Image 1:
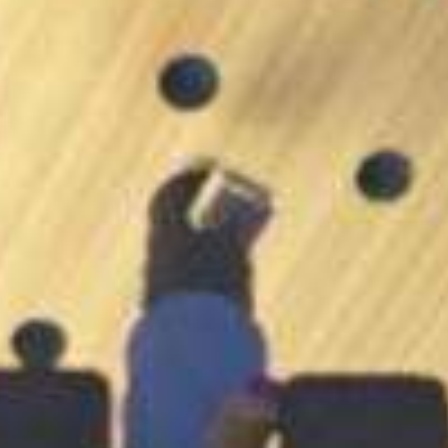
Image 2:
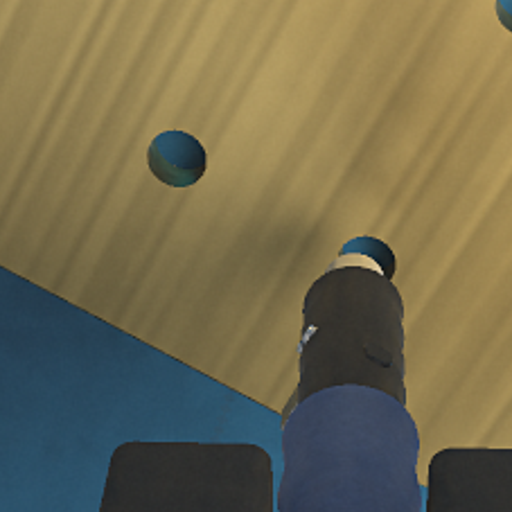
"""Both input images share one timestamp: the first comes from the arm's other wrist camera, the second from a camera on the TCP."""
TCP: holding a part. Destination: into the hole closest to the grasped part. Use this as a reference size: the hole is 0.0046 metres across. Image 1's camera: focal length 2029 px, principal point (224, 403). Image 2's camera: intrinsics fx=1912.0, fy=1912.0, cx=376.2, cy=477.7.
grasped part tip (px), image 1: (200, 182)
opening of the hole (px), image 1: (188, 83)
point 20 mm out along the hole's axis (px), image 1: (216, 212)
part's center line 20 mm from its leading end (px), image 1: (197, 331)
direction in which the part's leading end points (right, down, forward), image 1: [0.00, -0.53, 0.85]
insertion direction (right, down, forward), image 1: [-0.10, -0.53, 0.84]
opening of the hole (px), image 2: (366, 263)
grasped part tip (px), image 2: (353, 279)
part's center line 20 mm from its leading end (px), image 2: (351, 420)
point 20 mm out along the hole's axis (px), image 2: (336, 390)
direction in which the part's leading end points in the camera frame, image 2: [0.00, -0.53, 0.85]
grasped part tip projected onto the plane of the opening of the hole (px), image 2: (367, 225)
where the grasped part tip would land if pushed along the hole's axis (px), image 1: (188, 124)

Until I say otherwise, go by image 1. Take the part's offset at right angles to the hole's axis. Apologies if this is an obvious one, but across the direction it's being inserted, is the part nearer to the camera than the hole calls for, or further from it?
further

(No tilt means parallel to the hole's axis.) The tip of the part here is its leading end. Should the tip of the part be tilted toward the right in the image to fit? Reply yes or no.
no

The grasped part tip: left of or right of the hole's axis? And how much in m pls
0.0006 m left

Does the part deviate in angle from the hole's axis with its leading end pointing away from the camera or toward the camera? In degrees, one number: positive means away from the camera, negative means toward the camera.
+1
